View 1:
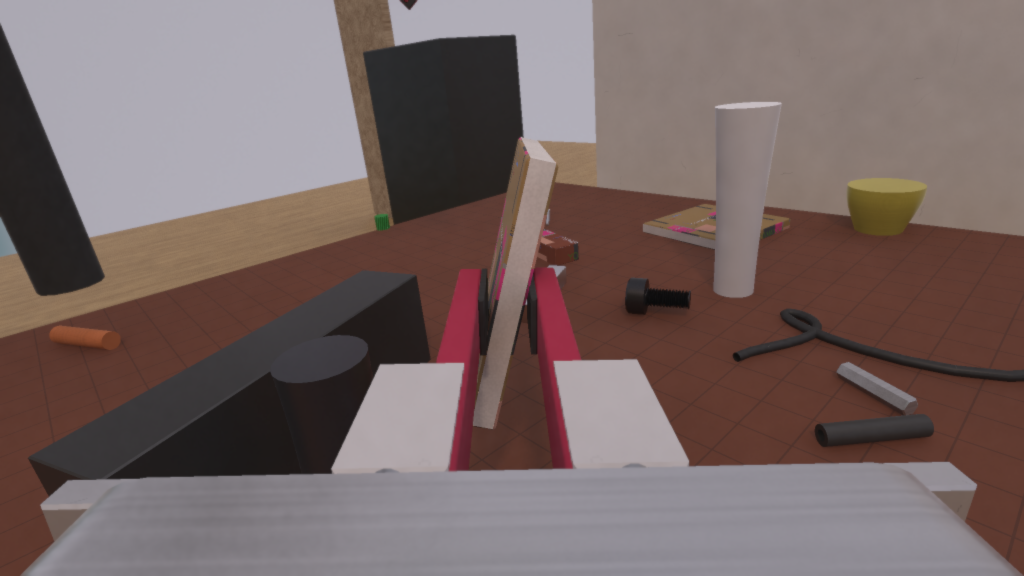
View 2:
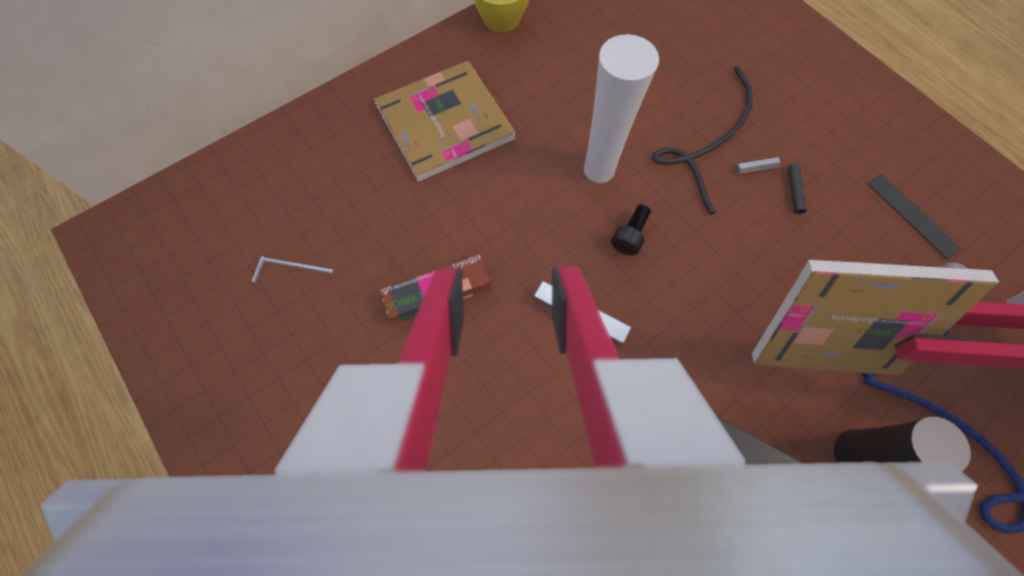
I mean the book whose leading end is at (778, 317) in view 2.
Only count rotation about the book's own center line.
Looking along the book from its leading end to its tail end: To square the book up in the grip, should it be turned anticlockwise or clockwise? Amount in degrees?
13° clockwise
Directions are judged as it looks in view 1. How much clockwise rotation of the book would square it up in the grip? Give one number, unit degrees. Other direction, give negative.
-13
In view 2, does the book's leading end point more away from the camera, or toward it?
toward
